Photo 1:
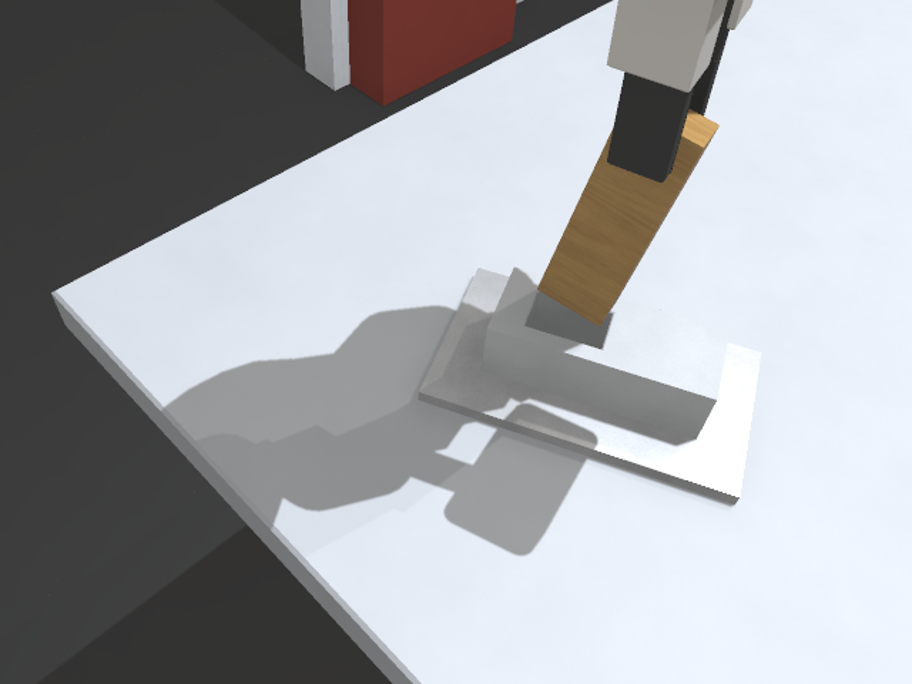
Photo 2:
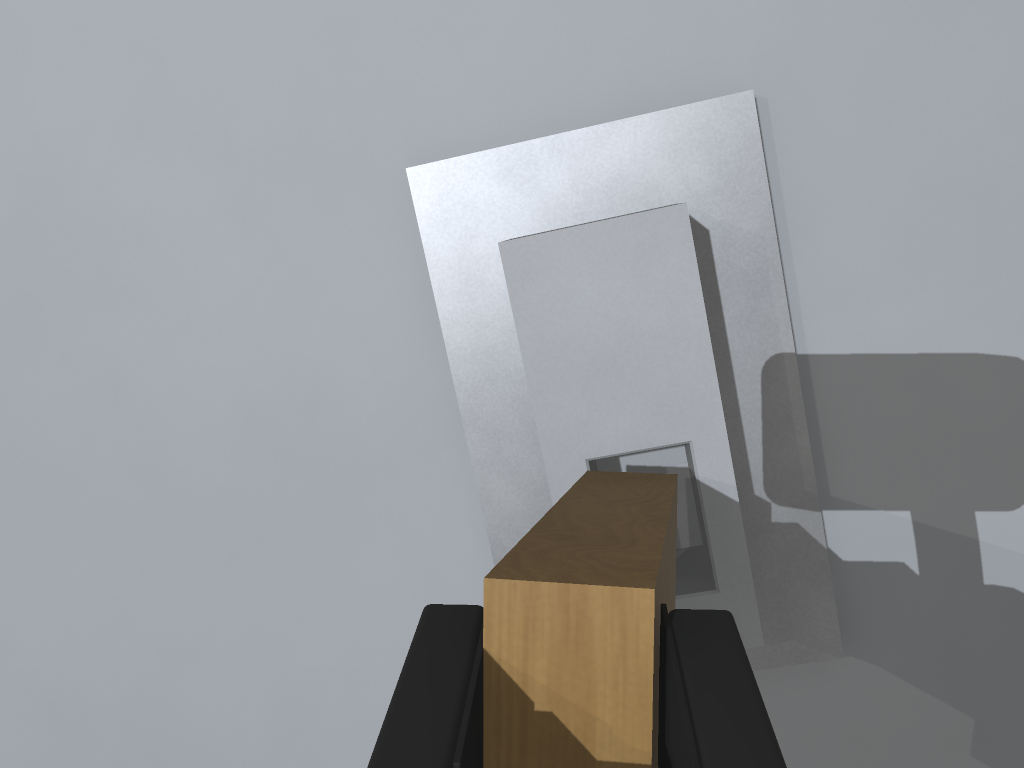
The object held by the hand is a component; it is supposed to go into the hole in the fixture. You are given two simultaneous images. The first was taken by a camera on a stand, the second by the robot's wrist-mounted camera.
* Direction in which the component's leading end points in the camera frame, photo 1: [-0.25, 0.63, 0.74]

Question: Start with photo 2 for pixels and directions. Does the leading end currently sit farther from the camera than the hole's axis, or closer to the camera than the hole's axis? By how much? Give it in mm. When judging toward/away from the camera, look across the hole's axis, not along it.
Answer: Farther, 0.3 mm

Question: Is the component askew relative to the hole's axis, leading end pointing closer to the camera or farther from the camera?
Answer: Farther

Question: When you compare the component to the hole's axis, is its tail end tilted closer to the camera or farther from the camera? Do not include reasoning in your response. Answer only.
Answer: Closer
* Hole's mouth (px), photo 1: (569, 318)
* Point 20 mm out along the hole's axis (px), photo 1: (577, 289)
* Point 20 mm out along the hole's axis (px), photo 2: (657, 557)

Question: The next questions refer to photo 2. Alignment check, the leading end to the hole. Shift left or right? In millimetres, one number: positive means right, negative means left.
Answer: 5.6

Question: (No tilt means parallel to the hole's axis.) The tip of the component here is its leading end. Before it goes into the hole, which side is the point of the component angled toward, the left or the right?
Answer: It's angled toward the right.

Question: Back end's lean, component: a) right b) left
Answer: b
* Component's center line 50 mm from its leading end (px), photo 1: (618, 216)
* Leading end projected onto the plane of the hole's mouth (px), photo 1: (572, 310)
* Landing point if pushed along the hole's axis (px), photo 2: (629, 529)
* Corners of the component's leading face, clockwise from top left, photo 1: (555, 266), (615, 302), (599, 327), (536, 289)
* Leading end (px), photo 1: (576, 296)

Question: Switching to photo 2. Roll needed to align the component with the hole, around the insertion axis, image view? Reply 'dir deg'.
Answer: ccw 11
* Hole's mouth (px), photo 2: (652, 526)
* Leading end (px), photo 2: (630, 545)
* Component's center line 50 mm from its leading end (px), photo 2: (609, 604)

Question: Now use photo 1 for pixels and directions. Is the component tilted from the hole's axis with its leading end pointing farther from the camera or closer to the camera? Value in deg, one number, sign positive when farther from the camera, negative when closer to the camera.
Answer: -4
